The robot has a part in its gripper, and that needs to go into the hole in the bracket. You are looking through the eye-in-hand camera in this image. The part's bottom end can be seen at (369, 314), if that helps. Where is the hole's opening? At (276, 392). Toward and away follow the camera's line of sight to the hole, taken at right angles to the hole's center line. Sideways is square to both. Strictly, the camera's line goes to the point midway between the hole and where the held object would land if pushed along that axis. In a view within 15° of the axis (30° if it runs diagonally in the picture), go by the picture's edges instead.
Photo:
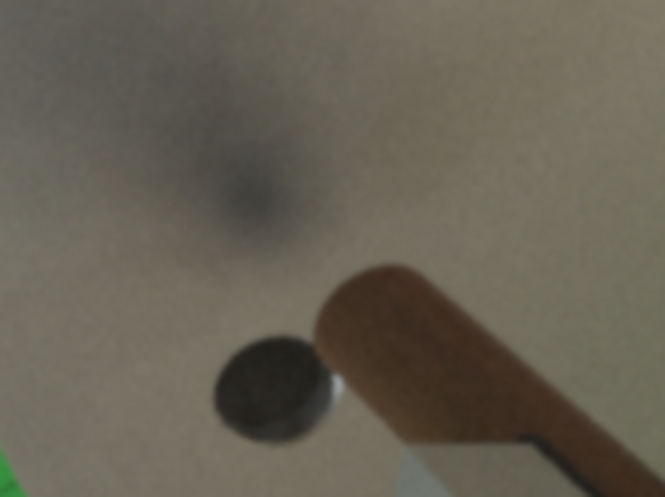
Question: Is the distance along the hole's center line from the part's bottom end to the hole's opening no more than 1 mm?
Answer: No

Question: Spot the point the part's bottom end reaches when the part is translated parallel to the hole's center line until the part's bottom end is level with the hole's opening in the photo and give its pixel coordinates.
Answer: (309, 258)

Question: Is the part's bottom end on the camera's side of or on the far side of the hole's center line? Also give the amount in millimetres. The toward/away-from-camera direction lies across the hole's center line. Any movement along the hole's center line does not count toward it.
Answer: 9.6 mm to the camera's side

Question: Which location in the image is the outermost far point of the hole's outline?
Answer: (313, 430)

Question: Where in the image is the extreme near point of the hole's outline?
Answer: (239, 353)

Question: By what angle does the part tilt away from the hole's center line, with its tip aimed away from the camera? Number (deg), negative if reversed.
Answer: -12

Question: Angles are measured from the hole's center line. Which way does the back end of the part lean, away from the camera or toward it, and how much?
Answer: Away from the camera, 12 degrees.

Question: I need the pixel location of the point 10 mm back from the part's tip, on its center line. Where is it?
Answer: (445, 385)

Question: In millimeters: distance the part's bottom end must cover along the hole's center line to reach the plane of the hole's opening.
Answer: 11.4 mm

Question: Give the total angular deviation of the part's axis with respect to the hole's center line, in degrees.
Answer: 12
